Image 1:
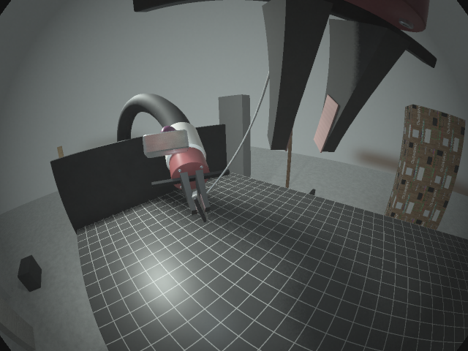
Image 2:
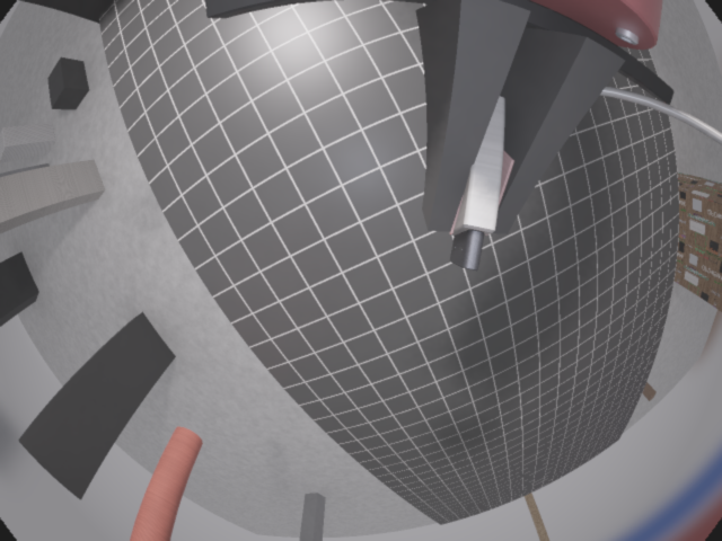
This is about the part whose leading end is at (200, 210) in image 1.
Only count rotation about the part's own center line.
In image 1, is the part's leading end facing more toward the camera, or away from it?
toward
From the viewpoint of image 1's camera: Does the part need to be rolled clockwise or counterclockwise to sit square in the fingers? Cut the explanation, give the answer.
clockwise
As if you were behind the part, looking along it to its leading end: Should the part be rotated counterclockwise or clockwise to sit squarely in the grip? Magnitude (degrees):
13° counterclockwise
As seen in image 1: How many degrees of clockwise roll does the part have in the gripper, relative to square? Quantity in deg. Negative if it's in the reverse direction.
-13
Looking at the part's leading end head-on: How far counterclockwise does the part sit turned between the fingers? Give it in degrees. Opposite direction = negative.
13
